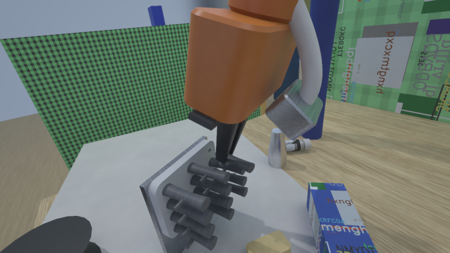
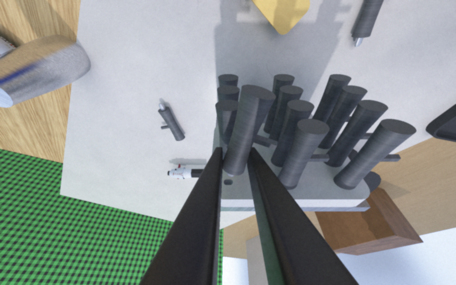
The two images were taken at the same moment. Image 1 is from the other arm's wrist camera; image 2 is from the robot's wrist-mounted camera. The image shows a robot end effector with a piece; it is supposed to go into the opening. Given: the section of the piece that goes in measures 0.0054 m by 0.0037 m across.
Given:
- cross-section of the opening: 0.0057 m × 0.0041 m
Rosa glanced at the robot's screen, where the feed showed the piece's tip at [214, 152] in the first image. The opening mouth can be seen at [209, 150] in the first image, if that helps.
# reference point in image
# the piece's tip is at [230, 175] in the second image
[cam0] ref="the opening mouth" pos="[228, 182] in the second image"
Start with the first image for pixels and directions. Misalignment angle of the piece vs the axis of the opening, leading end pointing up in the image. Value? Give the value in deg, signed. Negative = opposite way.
+8.8

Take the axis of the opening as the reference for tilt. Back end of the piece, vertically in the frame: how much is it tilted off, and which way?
8.8°, down

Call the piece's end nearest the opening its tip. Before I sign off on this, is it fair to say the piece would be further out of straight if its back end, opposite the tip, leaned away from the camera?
No

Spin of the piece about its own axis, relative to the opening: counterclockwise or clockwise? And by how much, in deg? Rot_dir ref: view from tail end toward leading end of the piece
Can't tell exactly from this view: somewhere between 42.0° clockwise and 13.0° clockwise. I'd look again from closer, or from another side.

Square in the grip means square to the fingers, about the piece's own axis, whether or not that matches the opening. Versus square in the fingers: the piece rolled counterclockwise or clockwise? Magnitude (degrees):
Hard to tell from this view: somewhere between 34.0° clockwise and 5.0° clockwise. I'd look again from closer, or from another side.

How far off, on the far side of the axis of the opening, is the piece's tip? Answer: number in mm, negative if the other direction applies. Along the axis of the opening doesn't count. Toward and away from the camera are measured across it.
-1.2

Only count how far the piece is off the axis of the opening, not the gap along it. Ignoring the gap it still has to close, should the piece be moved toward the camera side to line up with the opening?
No

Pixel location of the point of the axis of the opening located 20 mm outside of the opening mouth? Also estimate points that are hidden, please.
[223, 153]

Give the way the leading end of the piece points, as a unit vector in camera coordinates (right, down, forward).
[-0.76, -0.24, 0.61]

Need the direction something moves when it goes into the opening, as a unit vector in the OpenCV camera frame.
[-0.86, -0.13, 0.49]

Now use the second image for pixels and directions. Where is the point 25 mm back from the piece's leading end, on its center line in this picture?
[241, 143]

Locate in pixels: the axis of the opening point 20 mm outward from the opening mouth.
[228, 161]

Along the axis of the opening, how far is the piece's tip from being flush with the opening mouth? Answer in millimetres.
8.5 mm

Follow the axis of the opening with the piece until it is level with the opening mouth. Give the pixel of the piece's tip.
[230, 182]

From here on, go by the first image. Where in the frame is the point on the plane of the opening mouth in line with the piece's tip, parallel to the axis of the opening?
[208, 150]
